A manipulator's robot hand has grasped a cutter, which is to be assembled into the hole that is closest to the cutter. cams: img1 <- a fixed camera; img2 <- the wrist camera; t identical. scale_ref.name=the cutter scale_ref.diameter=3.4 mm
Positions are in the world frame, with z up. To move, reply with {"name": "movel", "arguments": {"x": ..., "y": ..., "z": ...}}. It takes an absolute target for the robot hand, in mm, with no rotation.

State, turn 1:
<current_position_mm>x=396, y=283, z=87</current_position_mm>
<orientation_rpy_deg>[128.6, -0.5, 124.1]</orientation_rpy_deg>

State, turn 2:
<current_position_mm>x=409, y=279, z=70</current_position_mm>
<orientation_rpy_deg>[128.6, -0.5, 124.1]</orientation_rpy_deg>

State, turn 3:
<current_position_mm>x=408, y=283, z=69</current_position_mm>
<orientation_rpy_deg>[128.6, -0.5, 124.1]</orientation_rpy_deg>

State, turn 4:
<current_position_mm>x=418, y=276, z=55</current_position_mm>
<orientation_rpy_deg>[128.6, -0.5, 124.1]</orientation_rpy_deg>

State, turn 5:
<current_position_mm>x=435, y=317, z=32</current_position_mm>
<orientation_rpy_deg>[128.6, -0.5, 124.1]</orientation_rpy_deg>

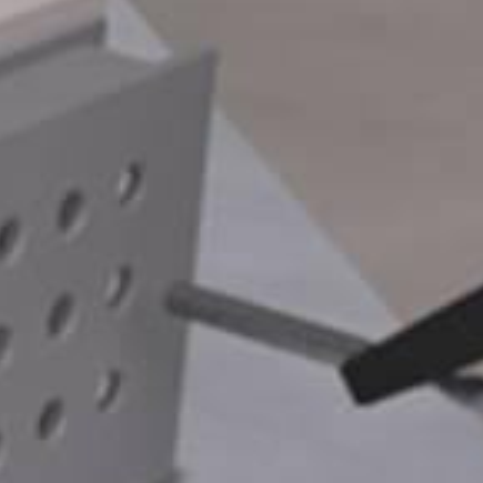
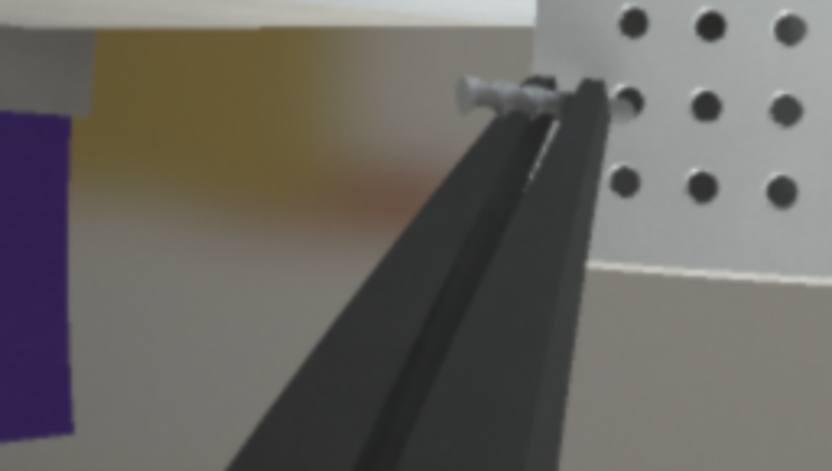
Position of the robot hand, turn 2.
x=409, y=279, z=70
